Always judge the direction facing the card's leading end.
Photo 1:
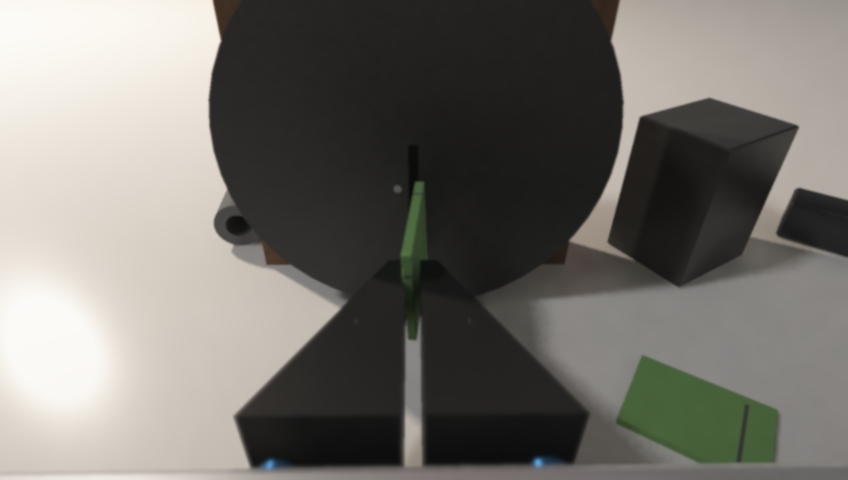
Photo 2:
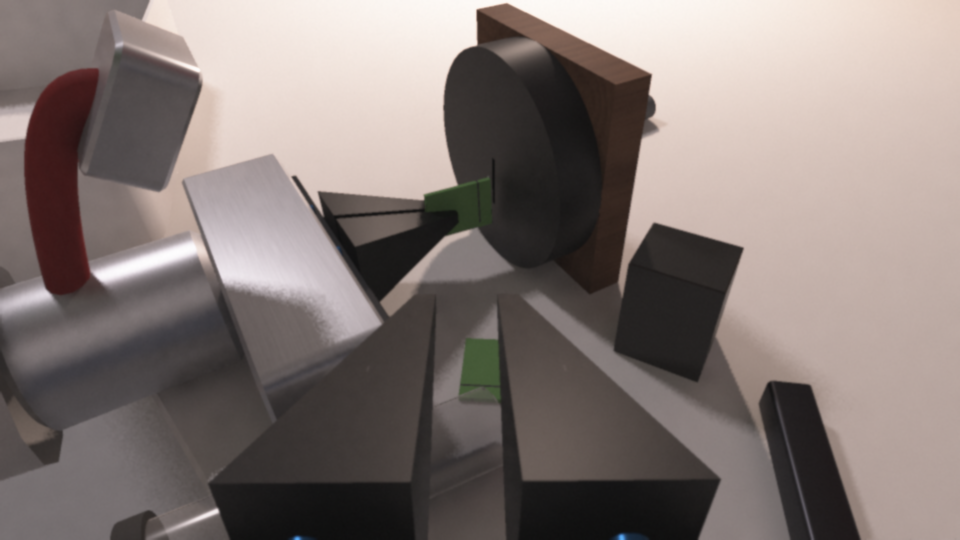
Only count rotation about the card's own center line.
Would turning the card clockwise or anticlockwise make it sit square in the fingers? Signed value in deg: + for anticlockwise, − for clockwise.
3
